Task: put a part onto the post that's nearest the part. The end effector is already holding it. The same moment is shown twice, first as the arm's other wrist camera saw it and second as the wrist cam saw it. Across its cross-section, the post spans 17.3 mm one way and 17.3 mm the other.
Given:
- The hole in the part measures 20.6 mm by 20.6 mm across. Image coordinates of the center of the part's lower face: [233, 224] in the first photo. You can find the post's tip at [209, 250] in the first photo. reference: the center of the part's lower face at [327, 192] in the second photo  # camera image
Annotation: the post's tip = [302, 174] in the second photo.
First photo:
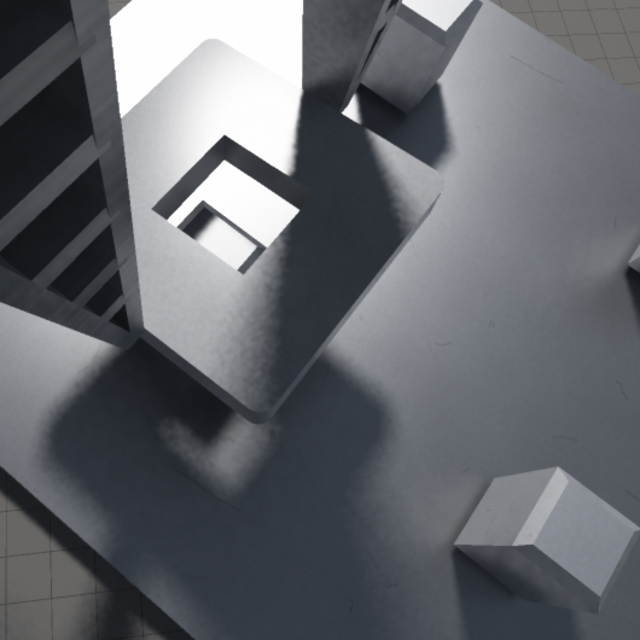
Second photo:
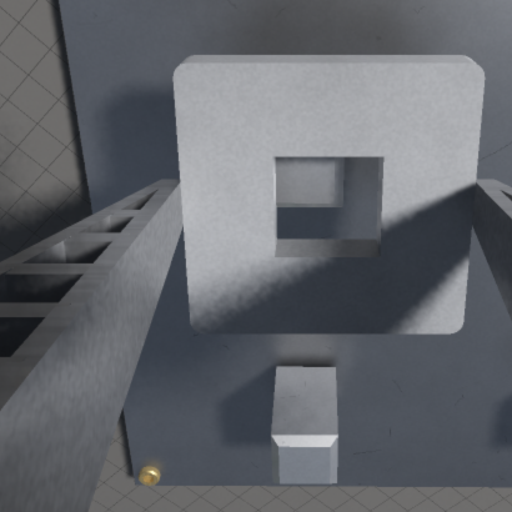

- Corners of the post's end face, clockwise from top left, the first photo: [204, 206], [257, 246], [214, 295], [160, 253]
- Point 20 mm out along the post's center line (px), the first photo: [214, 201]
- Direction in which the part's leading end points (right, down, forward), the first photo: [0.00, 0.40, 0.92]
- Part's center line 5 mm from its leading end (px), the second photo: [327, 201]
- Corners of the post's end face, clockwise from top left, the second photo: [269, 145], [335, 145], [334, 203], [271, 203]
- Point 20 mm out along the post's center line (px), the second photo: [300, 221]
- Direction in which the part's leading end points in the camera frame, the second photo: [0.00, -0.34, 0.94]
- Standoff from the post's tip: 5 mm
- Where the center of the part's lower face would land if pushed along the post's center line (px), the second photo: [326, 181]
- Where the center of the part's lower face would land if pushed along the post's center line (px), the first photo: [231, 236]

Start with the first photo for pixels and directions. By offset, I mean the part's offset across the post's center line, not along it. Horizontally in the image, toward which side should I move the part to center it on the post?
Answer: The left.

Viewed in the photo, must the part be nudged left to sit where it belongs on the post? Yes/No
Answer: Yes

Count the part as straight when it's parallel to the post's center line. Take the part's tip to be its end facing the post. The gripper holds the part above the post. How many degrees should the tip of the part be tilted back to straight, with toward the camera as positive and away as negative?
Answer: -3°

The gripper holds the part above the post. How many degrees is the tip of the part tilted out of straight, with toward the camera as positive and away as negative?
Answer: +3°

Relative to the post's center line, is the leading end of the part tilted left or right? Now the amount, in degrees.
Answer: Right, 4°

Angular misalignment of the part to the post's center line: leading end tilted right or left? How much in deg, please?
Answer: Right, 4°

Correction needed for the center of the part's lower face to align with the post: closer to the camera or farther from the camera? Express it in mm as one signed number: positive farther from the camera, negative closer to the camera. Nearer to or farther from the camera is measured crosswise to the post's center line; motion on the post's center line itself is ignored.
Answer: -4

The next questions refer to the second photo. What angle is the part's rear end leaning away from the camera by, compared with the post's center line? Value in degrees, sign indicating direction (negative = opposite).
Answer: -6
